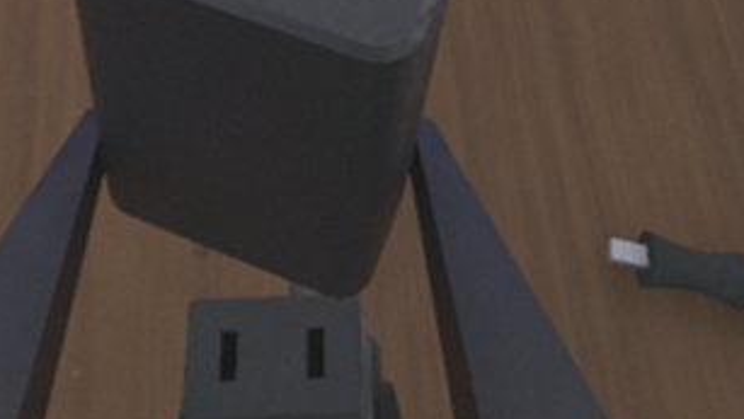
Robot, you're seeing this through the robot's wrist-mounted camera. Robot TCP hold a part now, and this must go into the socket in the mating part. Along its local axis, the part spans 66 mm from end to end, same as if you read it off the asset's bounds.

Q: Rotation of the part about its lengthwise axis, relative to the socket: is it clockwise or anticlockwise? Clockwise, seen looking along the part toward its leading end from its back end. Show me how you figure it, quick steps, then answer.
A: Across its leading end, its midline runs from (203, 236) to (308, 279)
Matched to the socket, that would run from (198, 256) to (312, 259)
So it's rolled about 21° clockwise
Final answer: clockwise

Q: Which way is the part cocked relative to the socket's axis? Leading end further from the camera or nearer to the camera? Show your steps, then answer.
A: Leading end at (255, 257)
50 mm back along its center line: (261, 31)
If it were straight, that would be at (173, 30)
The difference has a component of 27.9 px nearer to the camera
At about 8.64 px/mm, that's 27.9 / 8.64 = 3.2 mm
Its back end leans asin(3.2 / 50) = 4° that way, so its leading end points further from the camera
Final answer: further

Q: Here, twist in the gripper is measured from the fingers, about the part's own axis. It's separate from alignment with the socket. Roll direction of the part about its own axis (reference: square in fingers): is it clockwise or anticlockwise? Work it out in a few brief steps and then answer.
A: Across its leading end, its midline runs from (203, 236) to (308, 279)
Square in the fingers, that would run from (198, 256) to (312, 259)
So it's rolled about 21° clockwise
Final answer: clockwise

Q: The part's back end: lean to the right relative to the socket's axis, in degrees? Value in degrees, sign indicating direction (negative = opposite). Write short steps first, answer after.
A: Leading end at (255, 257)
50 mm back along its center line: (261, 31)
If it were straight, that would be at (173, 30)
The difference has a component of 81.8 px to the right
At about 10.71 px/mm, that's 81.8 / 10.71 = 7.6 mm
Its back end leans asin(7.6 / 50) = 9° that way, so its leading end points to the left
Final answer: 9
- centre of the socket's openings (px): (272, 354)
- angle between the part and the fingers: 59°
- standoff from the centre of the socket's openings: 31.0 mm
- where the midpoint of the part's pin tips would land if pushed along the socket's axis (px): (288, 349)
